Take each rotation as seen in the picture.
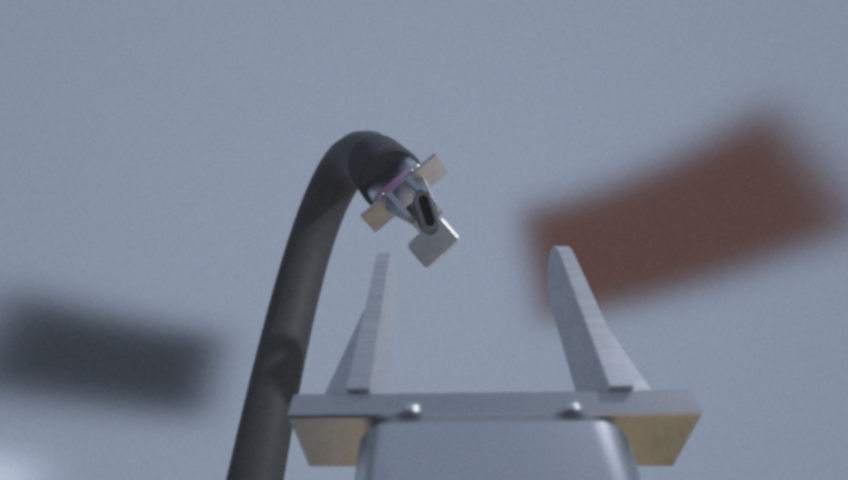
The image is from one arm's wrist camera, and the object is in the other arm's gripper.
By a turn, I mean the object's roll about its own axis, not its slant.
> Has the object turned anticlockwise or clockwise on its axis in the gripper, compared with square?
Clockwise
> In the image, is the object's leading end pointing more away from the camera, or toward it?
Toward
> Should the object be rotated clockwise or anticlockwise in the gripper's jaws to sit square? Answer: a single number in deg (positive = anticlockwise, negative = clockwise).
22
